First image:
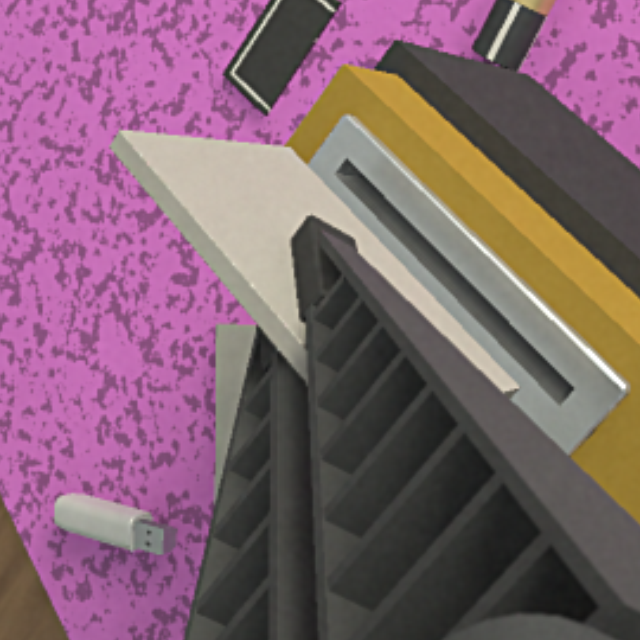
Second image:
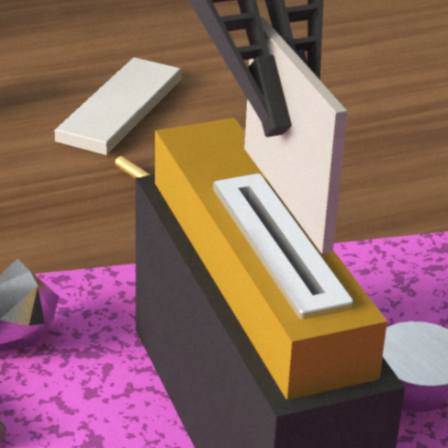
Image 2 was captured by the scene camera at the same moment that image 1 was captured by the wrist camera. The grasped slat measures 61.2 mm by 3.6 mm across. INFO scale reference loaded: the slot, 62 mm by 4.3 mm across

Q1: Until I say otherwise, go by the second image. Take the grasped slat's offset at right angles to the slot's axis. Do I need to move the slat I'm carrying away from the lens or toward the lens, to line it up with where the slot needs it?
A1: I need to move it away from the lens.

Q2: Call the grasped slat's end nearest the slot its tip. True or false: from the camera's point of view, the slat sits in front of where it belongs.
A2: True

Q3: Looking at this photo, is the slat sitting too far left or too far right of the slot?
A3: It's sitting too far right.

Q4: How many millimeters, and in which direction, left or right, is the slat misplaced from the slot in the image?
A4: 1.3 mm, right

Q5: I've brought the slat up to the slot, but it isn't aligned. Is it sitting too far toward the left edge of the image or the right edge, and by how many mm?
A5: The right edge, 1.3 mm
